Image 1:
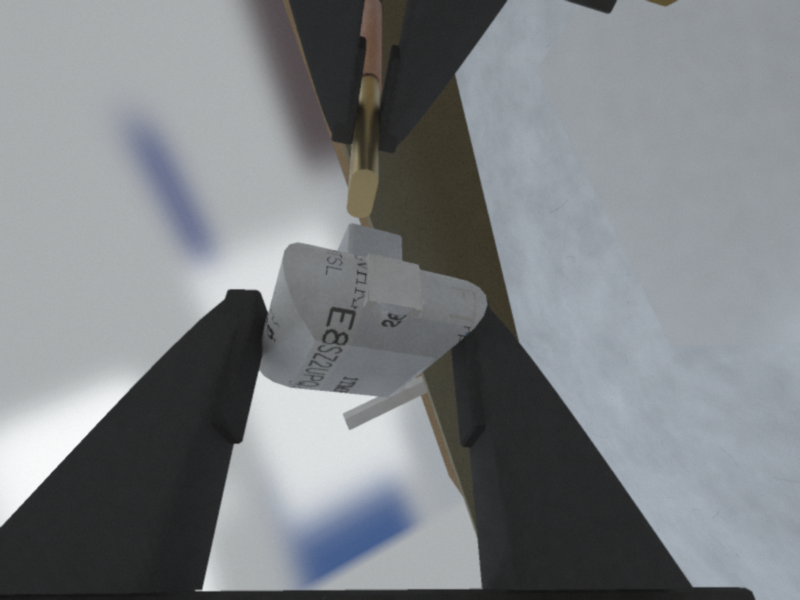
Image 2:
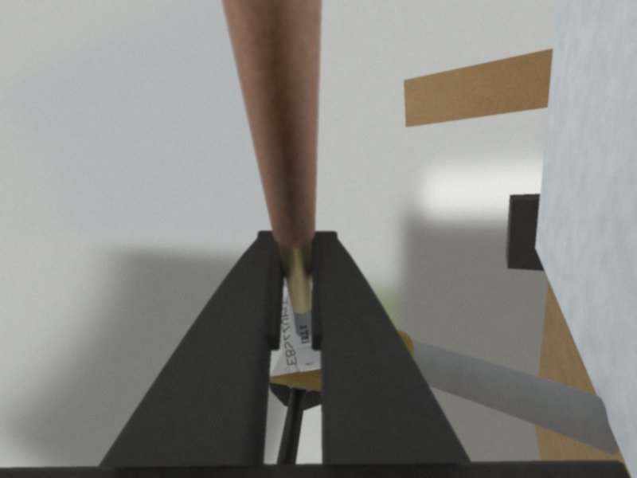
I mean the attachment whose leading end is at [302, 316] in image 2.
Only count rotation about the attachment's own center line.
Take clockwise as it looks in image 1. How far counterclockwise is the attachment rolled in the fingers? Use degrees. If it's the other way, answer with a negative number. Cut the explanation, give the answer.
-18.9

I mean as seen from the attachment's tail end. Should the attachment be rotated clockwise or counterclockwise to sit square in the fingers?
counterclockwise

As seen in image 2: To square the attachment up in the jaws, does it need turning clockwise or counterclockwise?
clockwise

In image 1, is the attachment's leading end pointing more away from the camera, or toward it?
away
